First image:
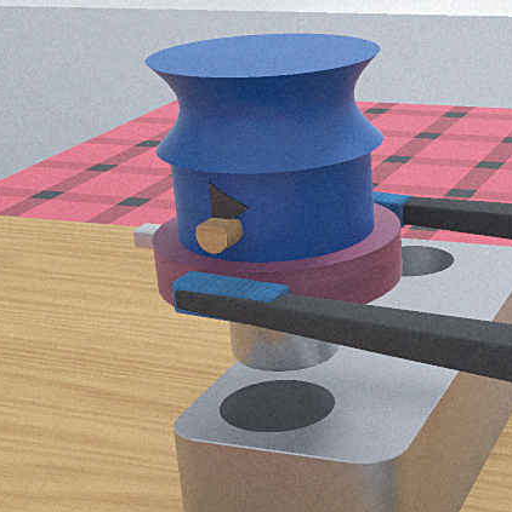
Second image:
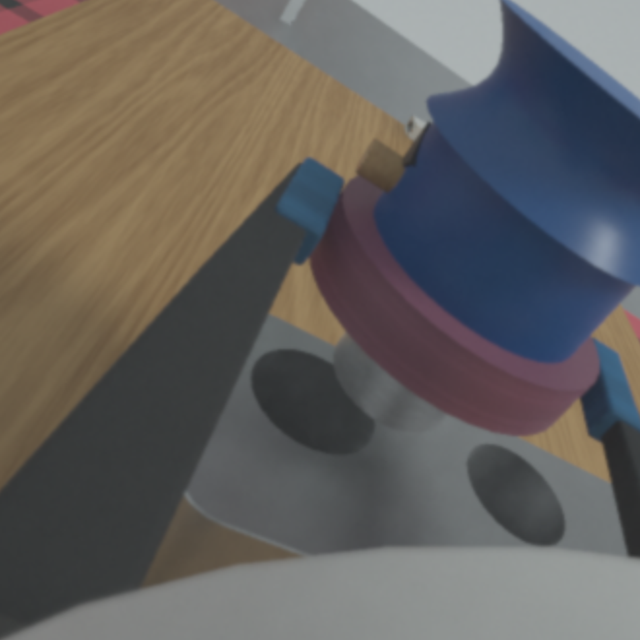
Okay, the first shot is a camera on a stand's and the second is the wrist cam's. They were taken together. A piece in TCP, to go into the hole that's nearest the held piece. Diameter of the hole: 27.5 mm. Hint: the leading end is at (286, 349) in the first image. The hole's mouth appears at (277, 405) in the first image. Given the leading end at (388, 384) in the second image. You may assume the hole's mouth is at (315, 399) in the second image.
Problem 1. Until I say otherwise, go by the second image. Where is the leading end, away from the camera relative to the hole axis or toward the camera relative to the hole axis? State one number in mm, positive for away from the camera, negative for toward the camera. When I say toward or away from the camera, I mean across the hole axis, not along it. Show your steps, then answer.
The second image: leading end at (388, 384), hole at (315, 399)
The first image: leading end at (286, 349), hole at (277, 405)
Let g be the gap along the axis, d the offset away from the second image's camera, and s the offset to the right in the second image
s ≈ 9.7 mm
In the second image it looks 10.5 mm out along the axis: 0.81 g + 0.59 d - 0.02 s = 10.5
In the first image it looks 3.3 mm across the axis (right is positive): -0.7 d + 0.72 s = 3.3
Solving: g = 9.4 mm, d = 5.3 mm
Answer: 5.3
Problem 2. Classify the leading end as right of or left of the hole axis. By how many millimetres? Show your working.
Leading end at (388, 384), hole at (315, 399)
Gap along the axis ≈ 9.5 mm
Pushed straight in, it lands at (363, 415)
Its miss has a component of 48.0 px right
Scale that way ≈ 4.96 px/mm
Offset = 48.0 / 4.96 = 9.7 mm
Answer: right, 9.7 mm
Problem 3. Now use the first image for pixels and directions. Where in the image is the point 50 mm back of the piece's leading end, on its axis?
(270, 146)
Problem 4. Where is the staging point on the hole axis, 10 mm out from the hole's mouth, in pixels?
(274, 366)
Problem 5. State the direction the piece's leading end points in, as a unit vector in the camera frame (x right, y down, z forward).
[0.04, 0.91, 0.42]
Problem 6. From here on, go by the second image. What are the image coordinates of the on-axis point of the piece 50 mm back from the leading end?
(544, 191)
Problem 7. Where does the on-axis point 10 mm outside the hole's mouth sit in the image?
(341, 364)
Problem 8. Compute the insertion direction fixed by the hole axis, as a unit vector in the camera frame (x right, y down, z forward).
[-0.58, 0.72, 0.38]
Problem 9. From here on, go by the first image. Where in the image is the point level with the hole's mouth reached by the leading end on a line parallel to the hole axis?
(289, 384)
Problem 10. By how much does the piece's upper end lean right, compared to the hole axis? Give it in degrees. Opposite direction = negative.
0
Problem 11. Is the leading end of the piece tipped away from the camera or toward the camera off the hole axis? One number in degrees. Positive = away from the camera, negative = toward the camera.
0
